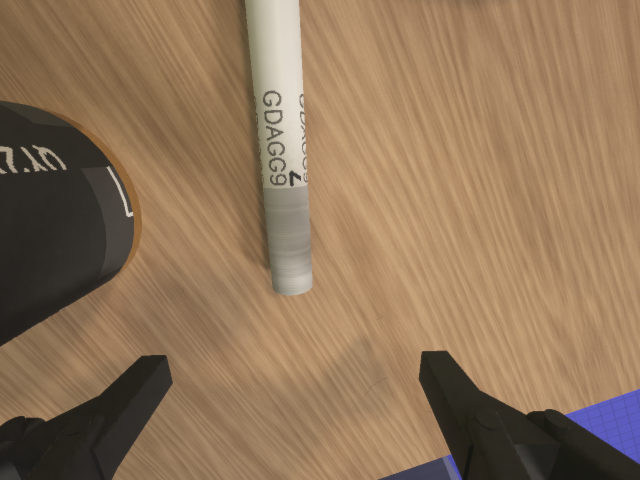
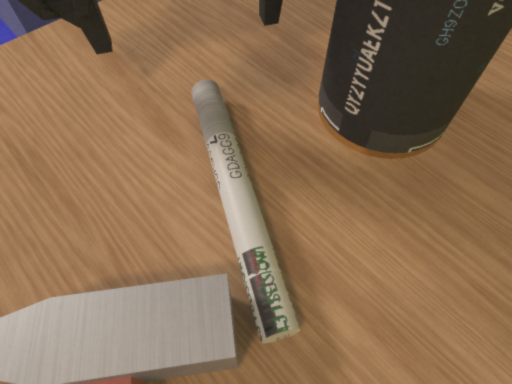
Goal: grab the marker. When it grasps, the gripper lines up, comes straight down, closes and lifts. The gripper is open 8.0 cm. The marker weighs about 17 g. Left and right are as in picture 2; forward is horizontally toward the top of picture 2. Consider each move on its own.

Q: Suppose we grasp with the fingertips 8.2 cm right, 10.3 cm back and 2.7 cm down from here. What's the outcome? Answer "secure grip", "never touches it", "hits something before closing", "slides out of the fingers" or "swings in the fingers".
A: hits something before closing

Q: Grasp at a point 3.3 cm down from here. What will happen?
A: The fingers miss it, and close on air.

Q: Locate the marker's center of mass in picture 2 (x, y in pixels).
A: [235, 188]
